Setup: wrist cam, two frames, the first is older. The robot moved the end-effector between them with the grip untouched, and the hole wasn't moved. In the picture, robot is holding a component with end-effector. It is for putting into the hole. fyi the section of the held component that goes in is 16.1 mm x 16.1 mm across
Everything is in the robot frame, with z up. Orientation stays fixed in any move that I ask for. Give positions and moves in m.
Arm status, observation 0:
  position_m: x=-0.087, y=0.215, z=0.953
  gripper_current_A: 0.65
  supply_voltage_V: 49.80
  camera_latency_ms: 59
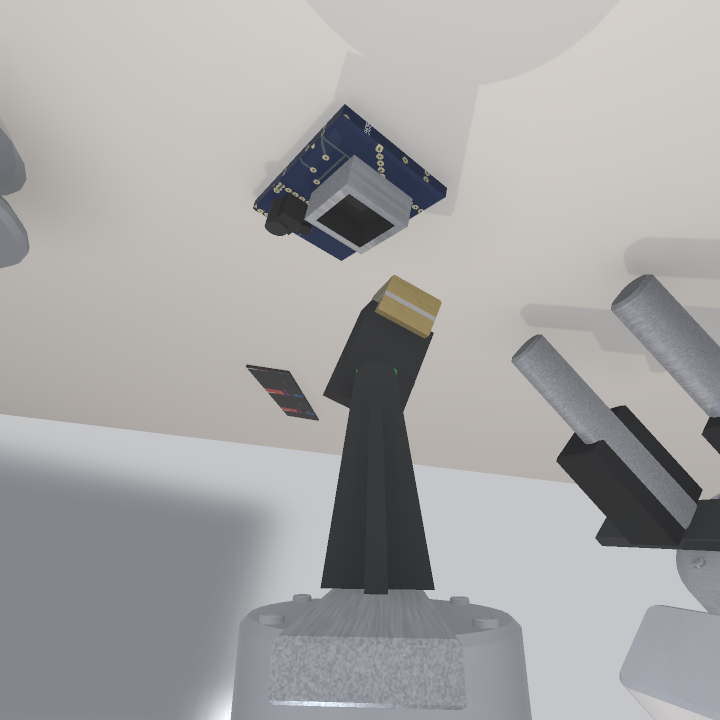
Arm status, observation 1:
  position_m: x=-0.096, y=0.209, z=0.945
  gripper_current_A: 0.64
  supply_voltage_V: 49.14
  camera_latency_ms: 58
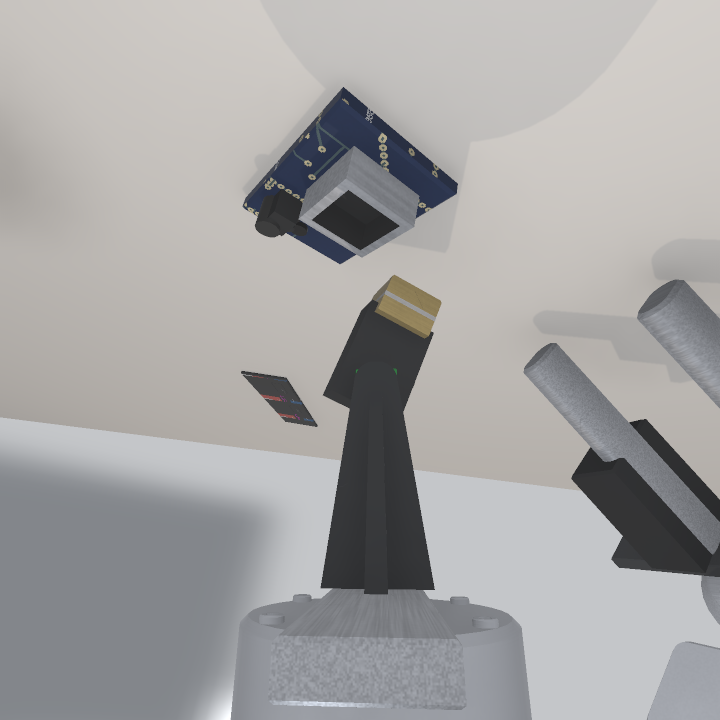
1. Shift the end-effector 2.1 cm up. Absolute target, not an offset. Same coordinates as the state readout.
x=-0.096, y=0.209, z=0.966
